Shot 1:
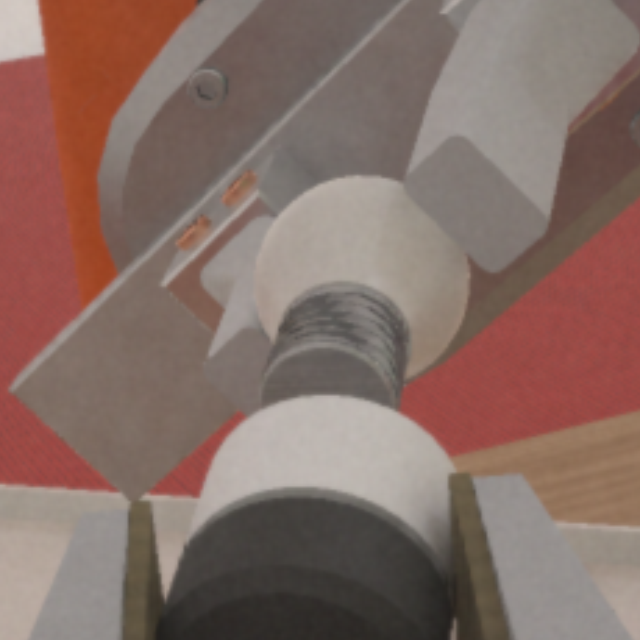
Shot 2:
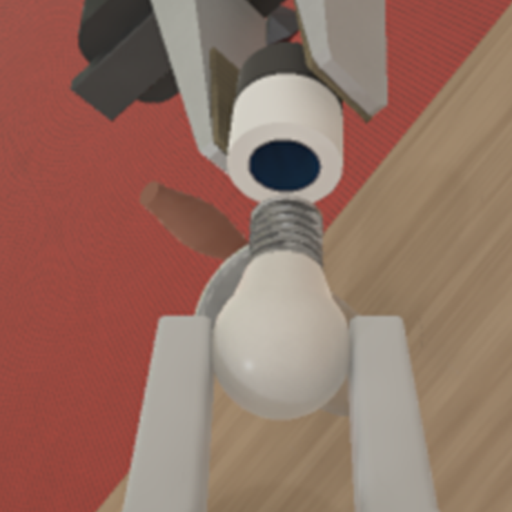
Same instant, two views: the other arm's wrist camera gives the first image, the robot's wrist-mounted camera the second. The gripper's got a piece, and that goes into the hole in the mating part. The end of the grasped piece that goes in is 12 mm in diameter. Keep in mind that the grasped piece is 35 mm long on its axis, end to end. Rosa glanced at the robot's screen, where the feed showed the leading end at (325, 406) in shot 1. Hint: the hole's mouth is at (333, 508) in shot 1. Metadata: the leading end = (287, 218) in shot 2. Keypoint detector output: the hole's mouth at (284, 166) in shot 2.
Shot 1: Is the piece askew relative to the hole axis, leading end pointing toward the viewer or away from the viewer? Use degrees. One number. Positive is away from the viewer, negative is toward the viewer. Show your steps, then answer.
Leading end at (325, 406)
30 mm back along its center line: (367, 260)
If it were straight, that would be at (364, 253)
The difference has a component of 6.4 px away from the viewer
At about 9.5 px/mm, that's 6.4 / 9.5 = 0.7 mm
Its rear end leans asin(0.7 / 30) = 1° that way, so its leading end points toward the viewer
Final answer: -1
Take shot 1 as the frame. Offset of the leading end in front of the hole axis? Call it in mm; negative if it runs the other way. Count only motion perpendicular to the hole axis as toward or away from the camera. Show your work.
Shot 1: leading end at (325, 406), hole at (333, 508)
Shot 2: leading end at (287, 218), hole at (284, 166)
Let g be the gap along the axis, d the offset away from shot 1's camera, and s the offset to the right in shot 1
s ≈ -2.5 mm
In shot 1 it looks 8.2 mm out along the axis: 0.55 g - 0.84 d - 0.01 s = 8.2
In shot 2 it looks 8.3 mm out along the axis: 0.68 g + 0.37 d + 0.63 s = 8.3
Solving: g = 14.6 mm, d = -0.2 mm
Final answer: 0.2
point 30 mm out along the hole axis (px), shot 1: (373, 330)
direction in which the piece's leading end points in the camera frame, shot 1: [-0.25, 0.51, -0.83]
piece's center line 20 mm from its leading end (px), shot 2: (282, 320)
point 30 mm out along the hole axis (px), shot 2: (274, 302)
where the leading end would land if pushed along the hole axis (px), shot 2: (291, 157)
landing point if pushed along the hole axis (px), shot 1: (302, 498)
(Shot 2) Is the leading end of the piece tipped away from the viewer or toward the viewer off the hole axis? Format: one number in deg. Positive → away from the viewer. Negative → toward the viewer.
-1
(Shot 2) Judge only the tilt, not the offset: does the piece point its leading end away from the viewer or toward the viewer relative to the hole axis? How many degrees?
1° toward
